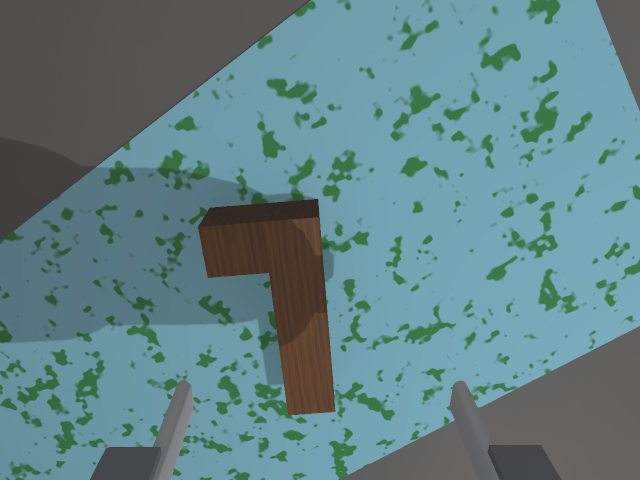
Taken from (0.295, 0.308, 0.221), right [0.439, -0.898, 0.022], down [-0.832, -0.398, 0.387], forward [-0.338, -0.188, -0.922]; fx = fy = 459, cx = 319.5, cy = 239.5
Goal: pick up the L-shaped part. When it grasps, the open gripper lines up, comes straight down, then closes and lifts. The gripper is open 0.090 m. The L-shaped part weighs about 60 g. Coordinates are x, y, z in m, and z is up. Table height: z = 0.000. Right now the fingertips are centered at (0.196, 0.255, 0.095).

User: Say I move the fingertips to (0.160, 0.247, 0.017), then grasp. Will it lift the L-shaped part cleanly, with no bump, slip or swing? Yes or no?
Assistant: Yes

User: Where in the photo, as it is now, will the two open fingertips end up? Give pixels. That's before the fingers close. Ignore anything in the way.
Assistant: (218, 346) and (386, 346)
